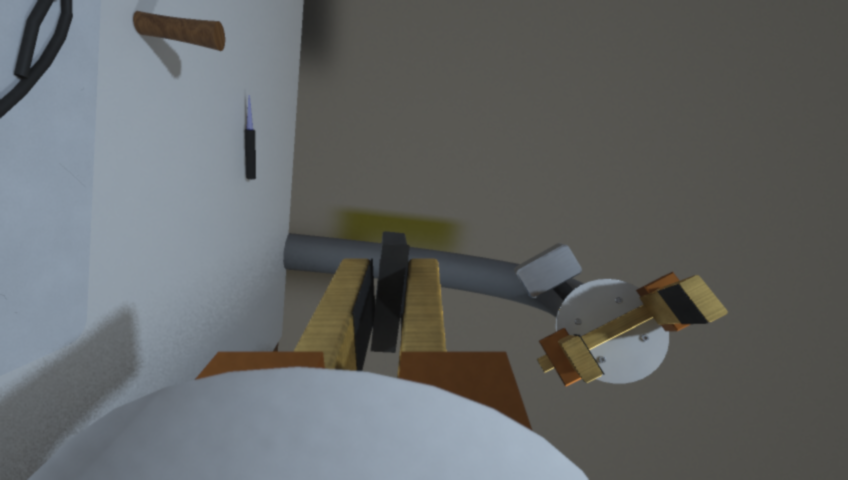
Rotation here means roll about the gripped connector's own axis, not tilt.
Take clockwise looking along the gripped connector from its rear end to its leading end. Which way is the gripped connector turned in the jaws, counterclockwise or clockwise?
Clockwise

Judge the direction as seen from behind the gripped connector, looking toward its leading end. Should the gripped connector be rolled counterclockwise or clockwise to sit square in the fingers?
Counterclockwise
